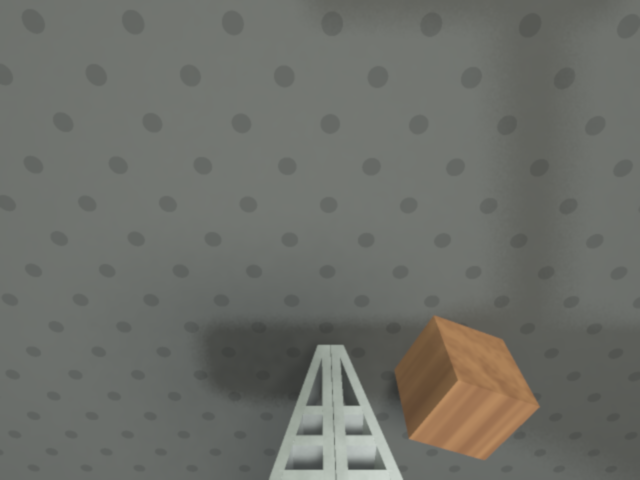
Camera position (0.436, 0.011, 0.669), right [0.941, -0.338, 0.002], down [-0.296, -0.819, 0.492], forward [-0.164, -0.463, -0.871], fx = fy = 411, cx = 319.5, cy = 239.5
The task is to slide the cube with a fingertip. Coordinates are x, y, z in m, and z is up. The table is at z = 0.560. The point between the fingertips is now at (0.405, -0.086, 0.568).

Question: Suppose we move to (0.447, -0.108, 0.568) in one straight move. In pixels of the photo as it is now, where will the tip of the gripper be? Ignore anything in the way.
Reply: (465, 369)

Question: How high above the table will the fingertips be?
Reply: 0.008 m

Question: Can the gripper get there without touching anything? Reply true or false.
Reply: false

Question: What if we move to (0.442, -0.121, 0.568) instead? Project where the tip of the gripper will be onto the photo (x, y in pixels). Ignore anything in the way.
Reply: (459, 398)
